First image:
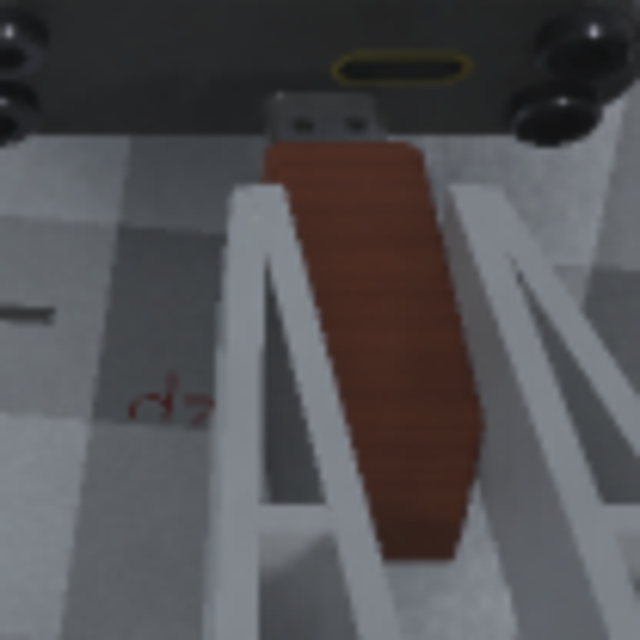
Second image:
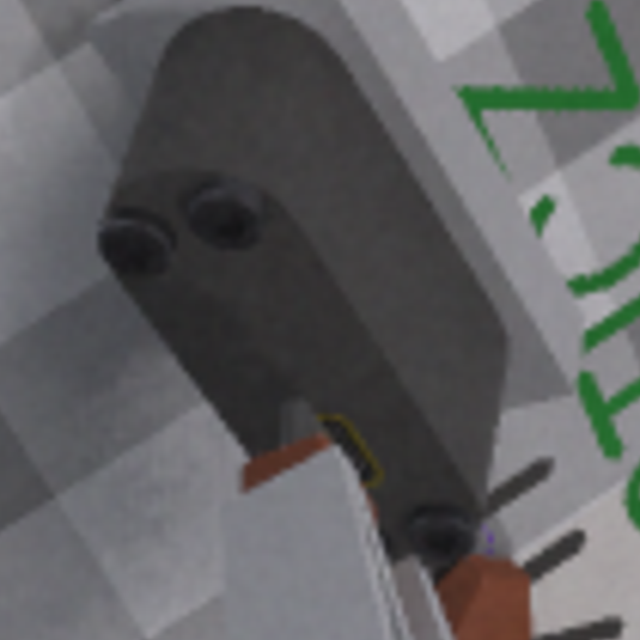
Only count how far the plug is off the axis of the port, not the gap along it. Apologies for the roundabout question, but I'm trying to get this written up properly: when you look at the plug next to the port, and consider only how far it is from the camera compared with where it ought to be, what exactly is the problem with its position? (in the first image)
It's too close to the camera
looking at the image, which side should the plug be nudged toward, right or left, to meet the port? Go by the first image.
right
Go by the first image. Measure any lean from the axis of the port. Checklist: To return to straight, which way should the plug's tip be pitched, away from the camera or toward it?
The tip should be pitched 11° toward the camera.
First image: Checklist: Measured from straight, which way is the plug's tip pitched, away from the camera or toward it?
The tip is pitched 11° away from the camera.
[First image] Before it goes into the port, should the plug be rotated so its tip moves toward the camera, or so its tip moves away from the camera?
It should be rotated so its tip moves toward the camera.
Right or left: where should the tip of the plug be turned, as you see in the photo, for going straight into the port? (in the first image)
right
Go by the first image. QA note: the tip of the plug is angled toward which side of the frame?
Left
